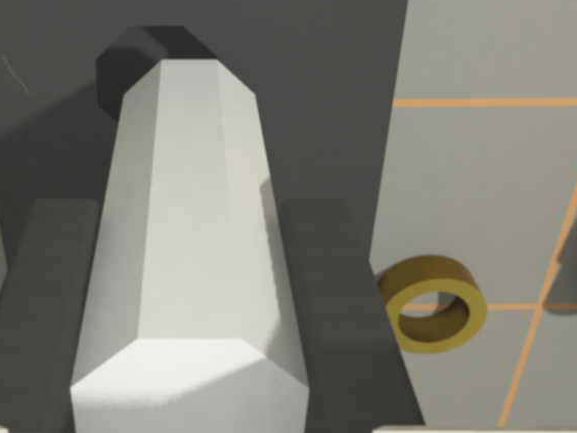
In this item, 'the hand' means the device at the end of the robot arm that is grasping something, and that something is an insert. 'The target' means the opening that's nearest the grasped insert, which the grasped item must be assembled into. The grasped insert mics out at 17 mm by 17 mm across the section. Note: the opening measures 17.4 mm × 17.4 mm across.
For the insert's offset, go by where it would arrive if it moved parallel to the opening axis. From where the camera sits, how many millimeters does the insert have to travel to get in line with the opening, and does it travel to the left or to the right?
4.4 mm, to the left
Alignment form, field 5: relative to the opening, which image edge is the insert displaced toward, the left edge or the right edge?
Right edge
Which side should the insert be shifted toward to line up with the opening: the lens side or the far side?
the lens side
